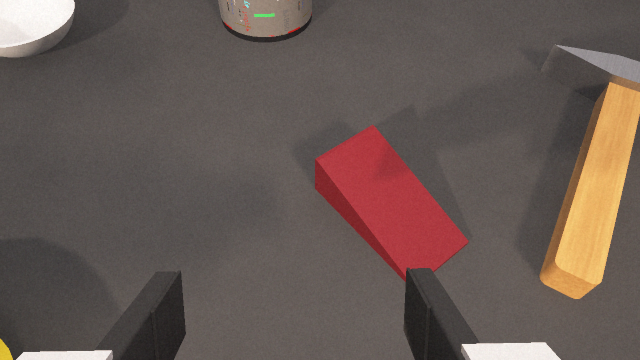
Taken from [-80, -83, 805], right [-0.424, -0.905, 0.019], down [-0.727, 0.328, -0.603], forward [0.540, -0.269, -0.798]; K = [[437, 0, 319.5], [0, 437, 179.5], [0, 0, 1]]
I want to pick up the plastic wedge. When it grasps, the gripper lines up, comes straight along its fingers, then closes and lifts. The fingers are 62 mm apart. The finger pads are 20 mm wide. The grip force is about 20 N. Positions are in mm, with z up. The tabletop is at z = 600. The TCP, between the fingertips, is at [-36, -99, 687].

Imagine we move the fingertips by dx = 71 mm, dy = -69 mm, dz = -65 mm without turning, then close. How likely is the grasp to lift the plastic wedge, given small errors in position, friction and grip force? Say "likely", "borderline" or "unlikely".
unlikely
